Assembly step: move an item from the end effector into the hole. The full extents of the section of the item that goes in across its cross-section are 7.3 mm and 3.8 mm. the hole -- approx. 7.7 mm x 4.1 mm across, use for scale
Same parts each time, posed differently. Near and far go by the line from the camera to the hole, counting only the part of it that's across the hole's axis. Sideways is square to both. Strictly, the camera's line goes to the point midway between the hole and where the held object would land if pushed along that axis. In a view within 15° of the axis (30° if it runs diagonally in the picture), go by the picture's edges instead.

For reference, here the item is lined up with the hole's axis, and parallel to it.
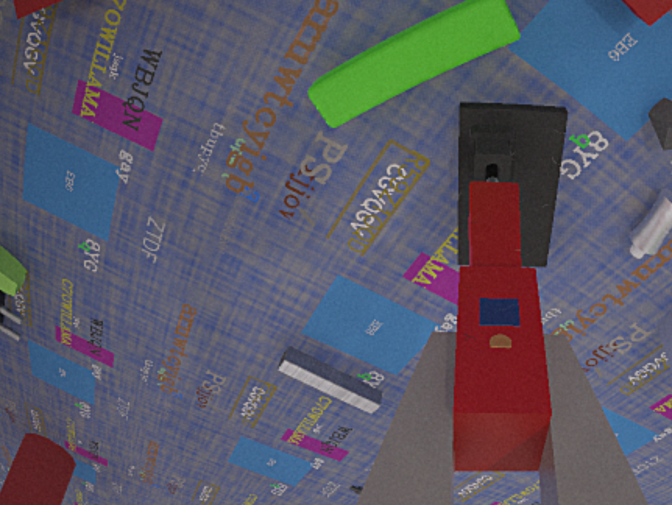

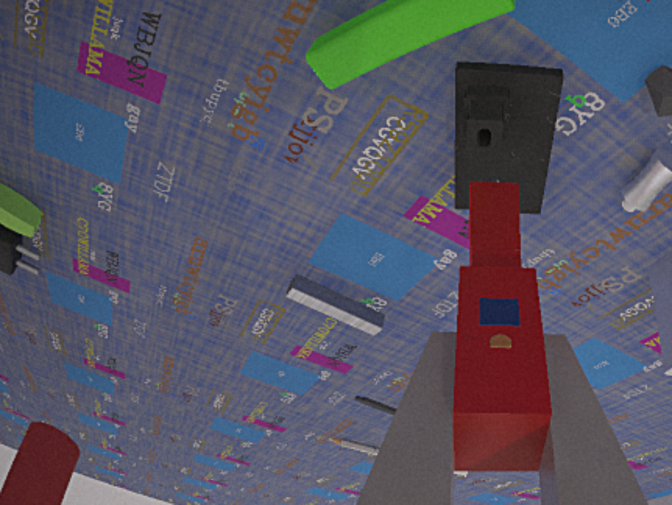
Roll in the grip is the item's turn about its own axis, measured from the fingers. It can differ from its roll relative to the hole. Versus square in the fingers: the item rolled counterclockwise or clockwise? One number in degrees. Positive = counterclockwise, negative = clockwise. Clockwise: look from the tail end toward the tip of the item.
0
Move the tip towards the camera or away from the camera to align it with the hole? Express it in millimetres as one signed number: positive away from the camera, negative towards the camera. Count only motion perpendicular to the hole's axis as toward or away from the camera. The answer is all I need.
-3.3

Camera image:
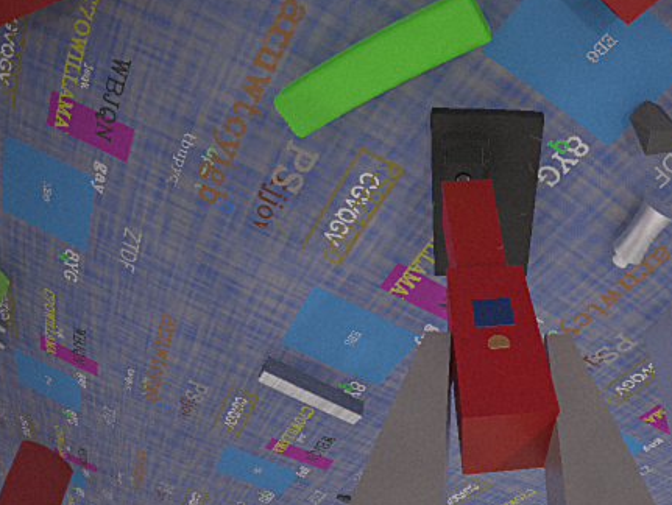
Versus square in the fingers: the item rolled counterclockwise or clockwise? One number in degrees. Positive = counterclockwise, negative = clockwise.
0
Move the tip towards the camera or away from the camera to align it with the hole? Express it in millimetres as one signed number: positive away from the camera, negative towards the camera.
0.1

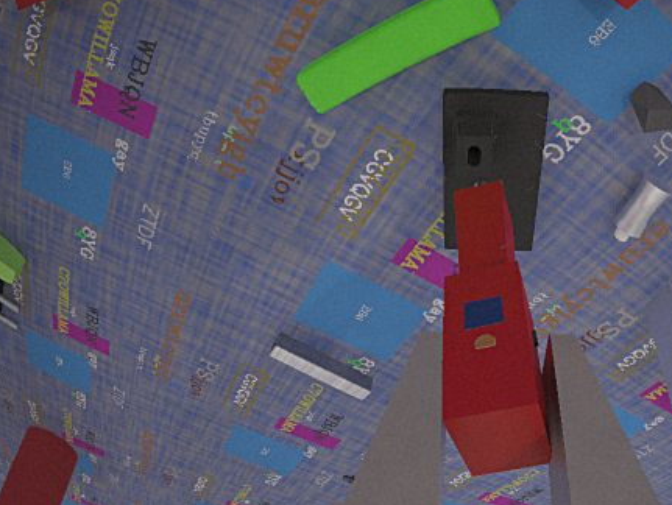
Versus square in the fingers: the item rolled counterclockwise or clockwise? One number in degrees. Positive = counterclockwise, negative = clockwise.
16
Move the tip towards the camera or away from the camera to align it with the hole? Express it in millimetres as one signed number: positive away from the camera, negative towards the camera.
-4.1

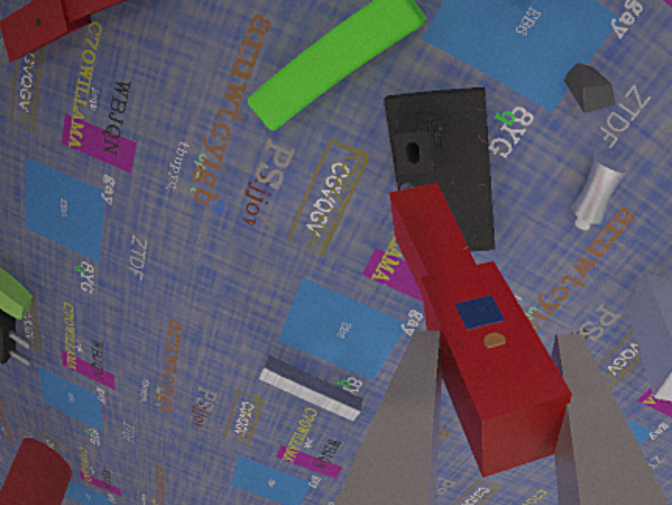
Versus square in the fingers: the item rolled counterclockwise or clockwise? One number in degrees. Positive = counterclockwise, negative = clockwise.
2
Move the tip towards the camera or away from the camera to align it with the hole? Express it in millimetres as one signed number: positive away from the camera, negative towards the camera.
-3.3

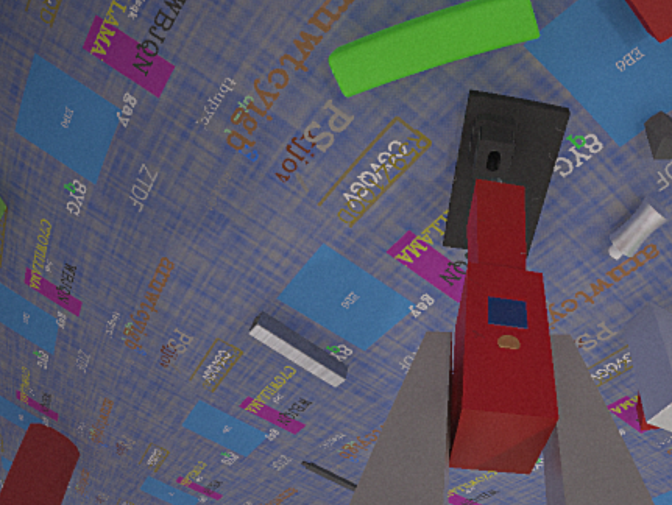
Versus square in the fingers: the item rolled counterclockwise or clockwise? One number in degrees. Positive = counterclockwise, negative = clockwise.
-8
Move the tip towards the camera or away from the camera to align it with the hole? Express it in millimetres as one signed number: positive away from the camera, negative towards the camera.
0.1

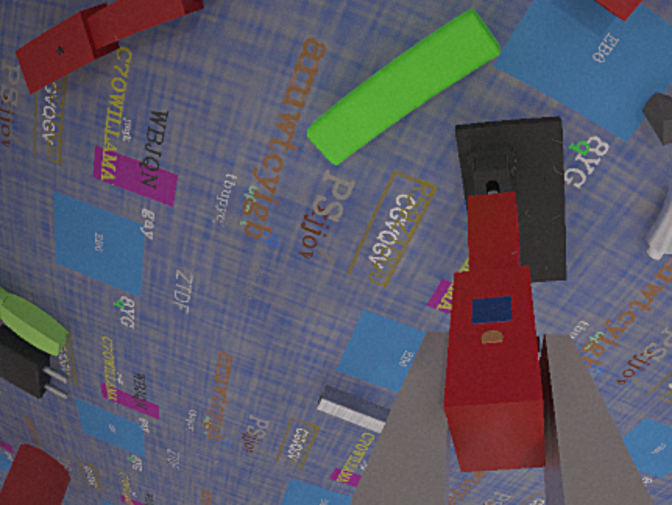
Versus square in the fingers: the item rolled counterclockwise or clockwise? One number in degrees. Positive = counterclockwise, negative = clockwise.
8
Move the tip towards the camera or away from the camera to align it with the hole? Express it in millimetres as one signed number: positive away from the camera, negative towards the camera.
0.0
